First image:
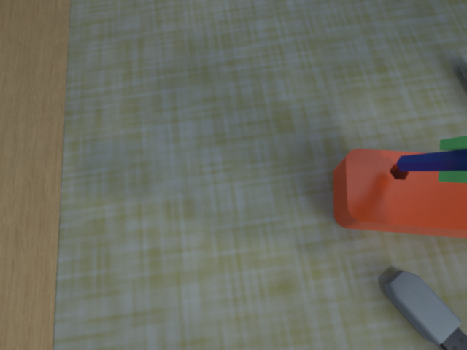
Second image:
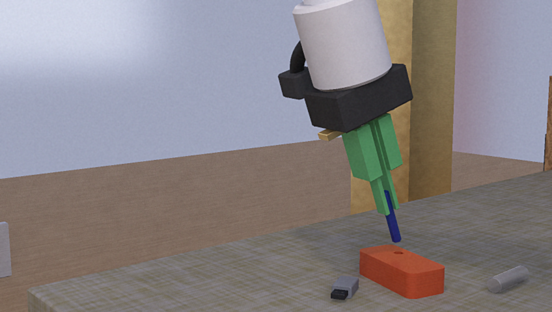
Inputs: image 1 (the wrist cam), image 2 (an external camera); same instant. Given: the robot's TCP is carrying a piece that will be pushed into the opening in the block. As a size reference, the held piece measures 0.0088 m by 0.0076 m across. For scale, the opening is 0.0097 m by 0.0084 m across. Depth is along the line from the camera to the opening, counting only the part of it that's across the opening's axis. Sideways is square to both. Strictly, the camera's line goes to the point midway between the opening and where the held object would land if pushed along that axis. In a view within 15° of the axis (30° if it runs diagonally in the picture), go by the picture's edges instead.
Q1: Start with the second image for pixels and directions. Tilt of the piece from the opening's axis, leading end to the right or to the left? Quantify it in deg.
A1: right, 14 deg

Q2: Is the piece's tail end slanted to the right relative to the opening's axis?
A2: no

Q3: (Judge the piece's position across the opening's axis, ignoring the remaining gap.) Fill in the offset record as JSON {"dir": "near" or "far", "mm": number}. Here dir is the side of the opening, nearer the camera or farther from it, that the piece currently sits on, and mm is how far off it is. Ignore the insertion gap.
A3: {"dir": "far", "mm": 2.5}

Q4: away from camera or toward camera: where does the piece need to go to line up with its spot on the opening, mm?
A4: toward camera, 2.5 mm

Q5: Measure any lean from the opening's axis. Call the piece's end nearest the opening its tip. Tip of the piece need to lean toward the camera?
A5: Yes

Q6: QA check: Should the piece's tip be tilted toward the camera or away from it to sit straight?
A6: The tip should be tilted 14° toward the camera.

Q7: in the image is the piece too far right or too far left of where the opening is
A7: too far left

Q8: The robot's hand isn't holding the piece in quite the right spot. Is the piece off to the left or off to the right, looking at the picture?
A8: It's off to the left.

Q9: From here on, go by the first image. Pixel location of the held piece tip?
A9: [404, 163]

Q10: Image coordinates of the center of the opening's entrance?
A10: [399, 171]

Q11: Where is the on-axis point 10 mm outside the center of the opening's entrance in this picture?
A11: [410, 165]

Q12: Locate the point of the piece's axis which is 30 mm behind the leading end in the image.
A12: [452, 161]

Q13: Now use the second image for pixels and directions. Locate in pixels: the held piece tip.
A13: [396, 240]

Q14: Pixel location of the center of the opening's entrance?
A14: [398, 252]

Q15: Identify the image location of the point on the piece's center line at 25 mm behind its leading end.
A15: [390, 217]

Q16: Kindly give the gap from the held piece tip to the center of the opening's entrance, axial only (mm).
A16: 10.9 mm

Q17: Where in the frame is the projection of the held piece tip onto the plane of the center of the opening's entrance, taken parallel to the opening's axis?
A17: [396, 251]

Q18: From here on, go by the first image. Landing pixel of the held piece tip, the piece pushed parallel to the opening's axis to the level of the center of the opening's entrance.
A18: [393, 171]

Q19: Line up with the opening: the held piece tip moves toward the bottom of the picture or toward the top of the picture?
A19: down

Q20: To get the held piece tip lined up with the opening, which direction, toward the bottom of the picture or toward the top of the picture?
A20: down

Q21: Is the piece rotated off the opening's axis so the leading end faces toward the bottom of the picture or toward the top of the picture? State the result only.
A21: up

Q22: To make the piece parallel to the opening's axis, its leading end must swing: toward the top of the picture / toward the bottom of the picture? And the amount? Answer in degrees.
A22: down, 17 deg
